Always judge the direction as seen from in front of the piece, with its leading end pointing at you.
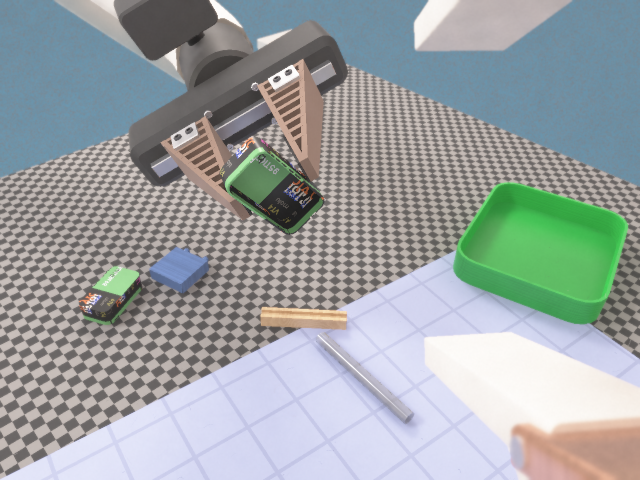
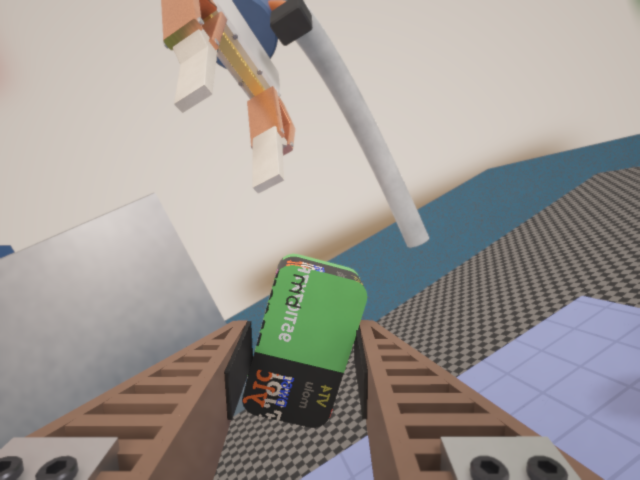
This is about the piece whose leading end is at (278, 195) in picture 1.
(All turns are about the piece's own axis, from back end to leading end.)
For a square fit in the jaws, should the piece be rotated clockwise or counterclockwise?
clockwise
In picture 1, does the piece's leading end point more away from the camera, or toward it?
toward
